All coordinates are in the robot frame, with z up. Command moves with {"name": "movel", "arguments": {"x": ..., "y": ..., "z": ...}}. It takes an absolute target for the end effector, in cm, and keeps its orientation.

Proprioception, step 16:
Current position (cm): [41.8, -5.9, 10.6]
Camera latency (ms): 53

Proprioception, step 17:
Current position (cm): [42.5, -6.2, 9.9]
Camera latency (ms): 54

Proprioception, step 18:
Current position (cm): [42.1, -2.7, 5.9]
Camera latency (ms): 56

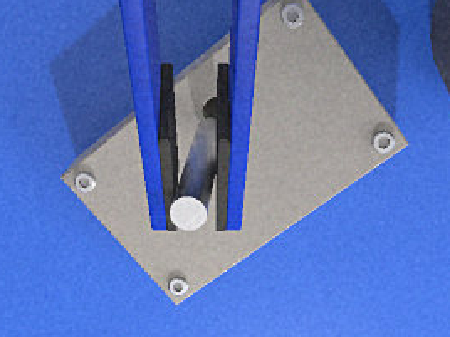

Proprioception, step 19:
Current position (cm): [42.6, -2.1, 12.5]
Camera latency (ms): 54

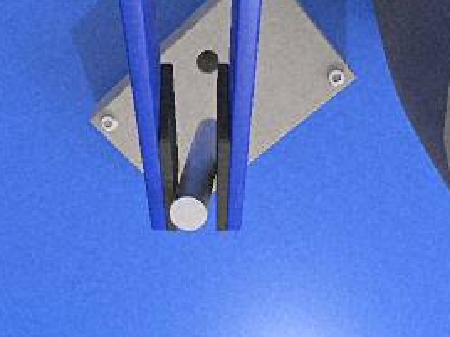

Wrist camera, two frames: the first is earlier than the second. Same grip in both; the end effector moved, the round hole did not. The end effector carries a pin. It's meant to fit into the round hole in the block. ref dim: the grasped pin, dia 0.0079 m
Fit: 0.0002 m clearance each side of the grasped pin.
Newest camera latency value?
54 ms
